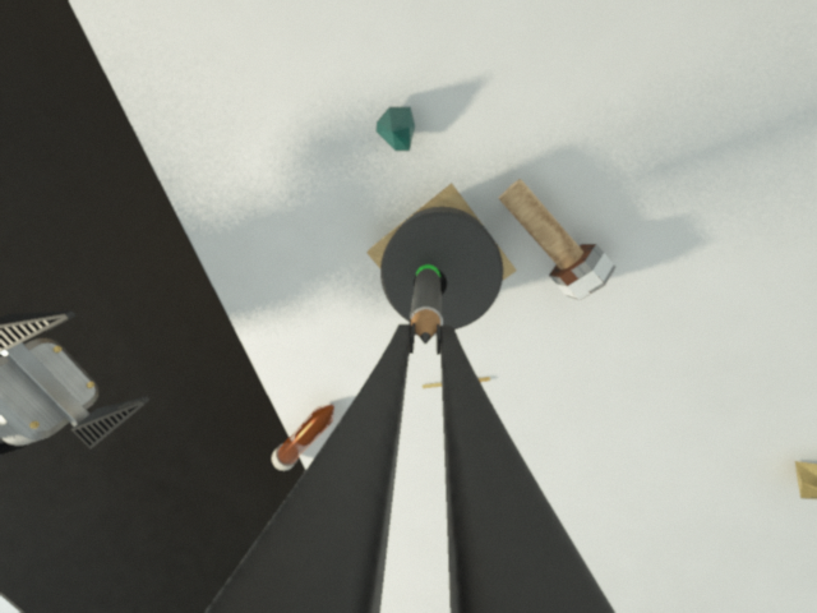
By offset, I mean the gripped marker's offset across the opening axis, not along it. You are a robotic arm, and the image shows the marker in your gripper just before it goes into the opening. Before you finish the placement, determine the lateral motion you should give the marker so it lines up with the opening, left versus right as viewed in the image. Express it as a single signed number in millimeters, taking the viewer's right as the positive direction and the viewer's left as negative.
+1.3 mm

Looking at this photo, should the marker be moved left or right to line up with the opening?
It should be moved right.

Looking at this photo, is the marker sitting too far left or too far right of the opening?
It's sitting too far left.

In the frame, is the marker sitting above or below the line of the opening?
Above

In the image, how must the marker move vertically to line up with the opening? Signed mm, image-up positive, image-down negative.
-7.0 mm

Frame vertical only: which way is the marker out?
Toward the top
